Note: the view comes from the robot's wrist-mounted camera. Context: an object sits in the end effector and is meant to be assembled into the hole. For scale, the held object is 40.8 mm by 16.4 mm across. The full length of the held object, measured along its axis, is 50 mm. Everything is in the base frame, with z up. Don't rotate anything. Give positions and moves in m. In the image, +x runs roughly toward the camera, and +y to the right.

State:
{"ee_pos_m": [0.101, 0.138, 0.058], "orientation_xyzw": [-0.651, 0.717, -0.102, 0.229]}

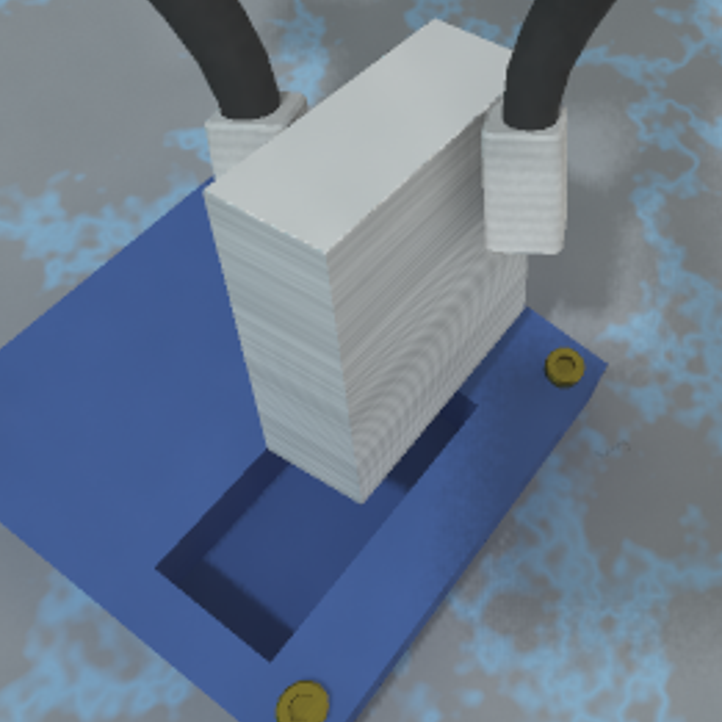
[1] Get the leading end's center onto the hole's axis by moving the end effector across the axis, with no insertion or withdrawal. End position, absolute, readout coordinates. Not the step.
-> [0.115, 0.128, 0.058]
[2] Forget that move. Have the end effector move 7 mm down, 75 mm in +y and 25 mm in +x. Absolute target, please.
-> [0.126, 0.213, 0.051]
